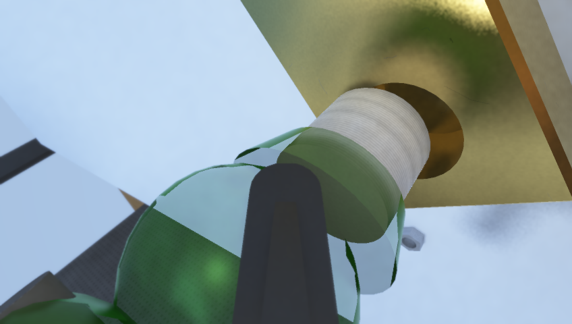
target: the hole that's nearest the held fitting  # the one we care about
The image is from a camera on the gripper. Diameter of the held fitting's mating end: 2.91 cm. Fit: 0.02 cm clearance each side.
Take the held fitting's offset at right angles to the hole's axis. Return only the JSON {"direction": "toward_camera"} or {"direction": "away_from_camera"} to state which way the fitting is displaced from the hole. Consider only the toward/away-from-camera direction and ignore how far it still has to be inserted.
{"direction": "away_from_camera"}
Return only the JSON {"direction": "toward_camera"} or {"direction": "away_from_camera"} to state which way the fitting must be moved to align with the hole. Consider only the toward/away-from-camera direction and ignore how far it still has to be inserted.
{"direction": "toward_camera"}
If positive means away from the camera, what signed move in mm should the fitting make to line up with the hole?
-4.3 mm
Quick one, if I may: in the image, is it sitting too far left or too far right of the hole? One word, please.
left
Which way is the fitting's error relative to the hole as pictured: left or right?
Left
